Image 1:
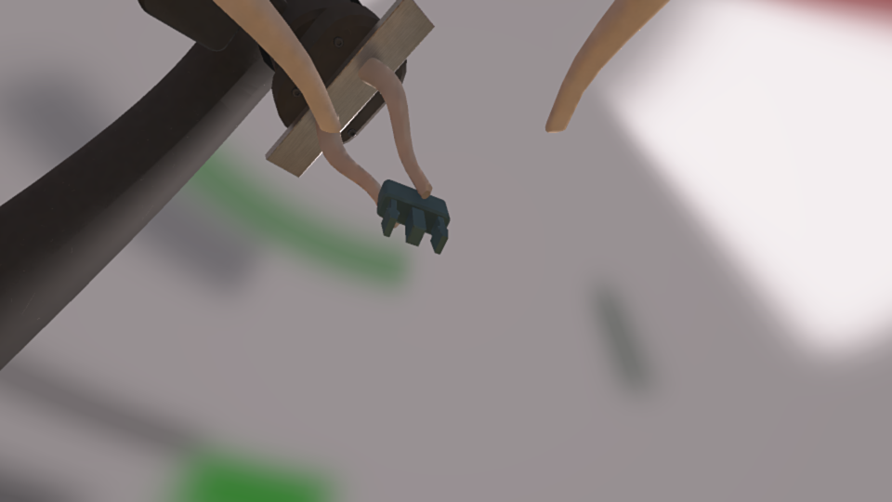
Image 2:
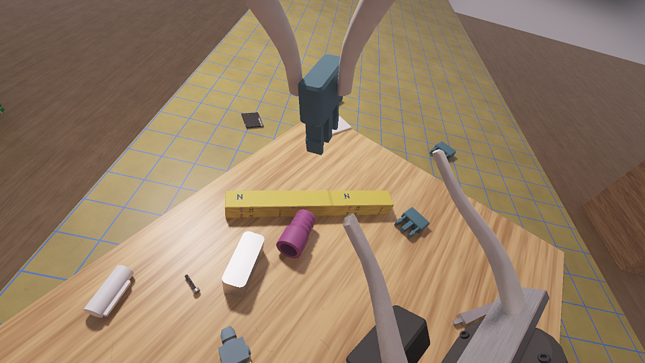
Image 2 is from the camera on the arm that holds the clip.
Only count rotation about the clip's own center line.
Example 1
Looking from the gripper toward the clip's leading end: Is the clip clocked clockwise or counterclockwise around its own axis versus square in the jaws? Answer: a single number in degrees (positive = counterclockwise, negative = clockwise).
-22

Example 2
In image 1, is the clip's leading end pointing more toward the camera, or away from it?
toward

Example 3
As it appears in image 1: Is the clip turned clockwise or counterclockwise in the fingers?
counterclockwise
